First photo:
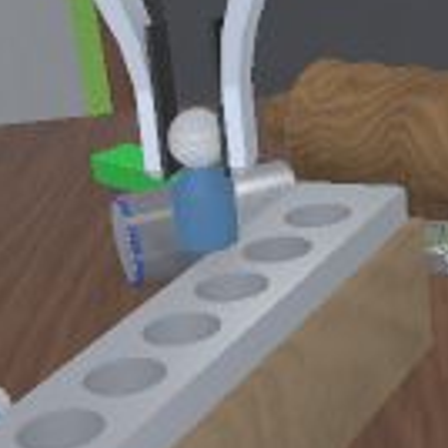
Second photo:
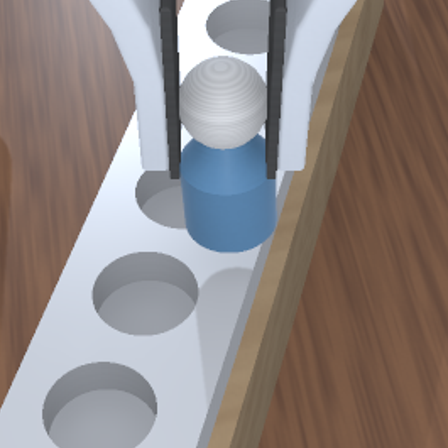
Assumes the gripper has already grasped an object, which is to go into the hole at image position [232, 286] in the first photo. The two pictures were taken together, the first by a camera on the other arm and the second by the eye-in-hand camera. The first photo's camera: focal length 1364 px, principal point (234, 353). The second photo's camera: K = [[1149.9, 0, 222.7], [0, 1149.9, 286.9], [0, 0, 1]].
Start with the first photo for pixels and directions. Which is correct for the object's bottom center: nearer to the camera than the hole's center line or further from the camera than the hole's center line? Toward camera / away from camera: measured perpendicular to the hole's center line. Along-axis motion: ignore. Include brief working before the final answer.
The first photo: bottom at (207, 240), hole at (232, 286)
The second photo: bottom at (231, 221), hole at (184, 191)
Let g be the gap along the axis, d the offset away from the first photo's camera, and s the offset to the right in the first photo
s ≈ -3.5 mm
In the first photo it looks 9.9 mm out along the axis: 0.92 g + 0.38 d = 9.9
In the second photo it looks -4.4 mm out along the axis: 0.68 g - 0.72 d - 0.18 s = -4.4
Solving: g = 5.7 mm, d = 12.3 mm
So: Further
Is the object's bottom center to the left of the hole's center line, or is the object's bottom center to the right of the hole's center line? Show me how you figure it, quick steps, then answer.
Bottom at (207, 240), hole at (232, 286)
Gap along the axis ≈ 5.6 mm
Pushed straight in, it lands at (211, 266)
Its miss has a component of 17.5 px to the left
Scale that way ≈ 4.96 px/mm
Offset = 17.5 / 4.96 = 3.5 mm
So: Left
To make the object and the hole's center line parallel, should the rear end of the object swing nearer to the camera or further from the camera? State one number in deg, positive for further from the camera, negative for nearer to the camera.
3
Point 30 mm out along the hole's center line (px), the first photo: (211, 140)
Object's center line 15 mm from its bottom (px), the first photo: (200, 171)
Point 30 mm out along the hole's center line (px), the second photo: (178, 35)
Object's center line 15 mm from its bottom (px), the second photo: (225, 143)
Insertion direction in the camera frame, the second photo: [0.00, 0.61, 0.79]
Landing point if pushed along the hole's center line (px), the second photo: (231, 246)
